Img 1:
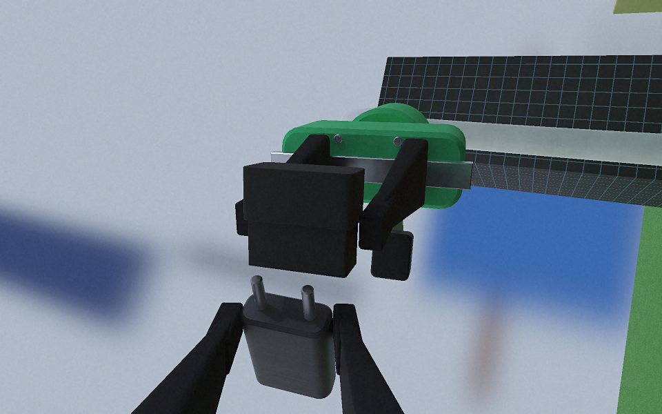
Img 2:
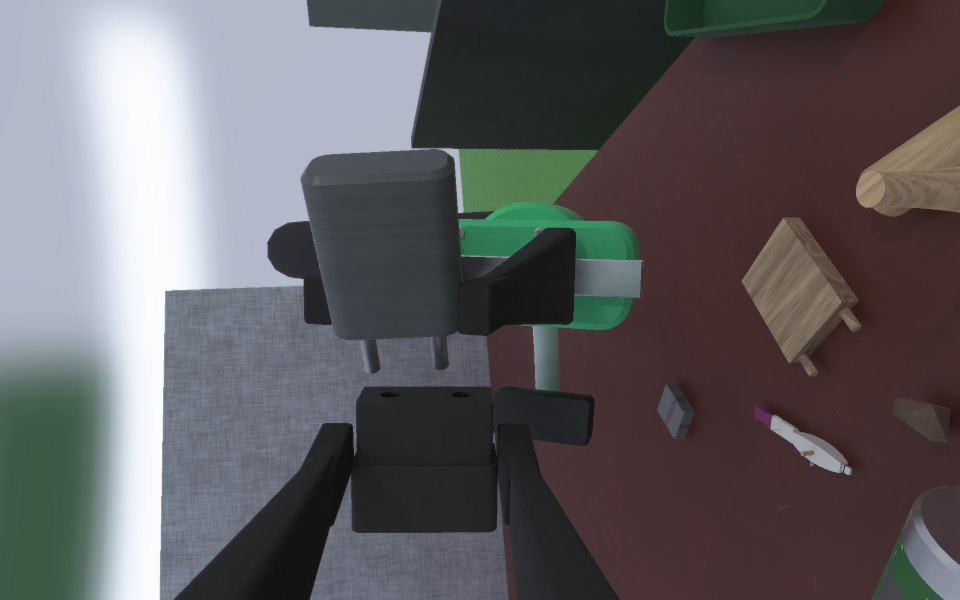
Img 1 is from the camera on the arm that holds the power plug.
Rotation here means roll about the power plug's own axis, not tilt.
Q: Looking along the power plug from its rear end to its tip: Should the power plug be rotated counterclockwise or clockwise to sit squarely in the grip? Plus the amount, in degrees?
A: Clockwise, 16.8 degrees

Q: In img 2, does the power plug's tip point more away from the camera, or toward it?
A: Away

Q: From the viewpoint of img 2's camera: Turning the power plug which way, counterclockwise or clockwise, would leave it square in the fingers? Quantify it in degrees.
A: Clockwise, 16.8 degrees

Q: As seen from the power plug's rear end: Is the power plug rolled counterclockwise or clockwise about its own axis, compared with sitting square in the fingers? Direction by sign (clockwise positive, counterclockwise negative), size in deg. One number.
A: -16.8

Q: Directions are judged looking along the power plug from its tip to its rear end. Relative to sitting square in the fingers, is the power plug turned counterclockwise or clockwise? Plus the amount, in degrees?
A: Clockwise, 16.8 degrees
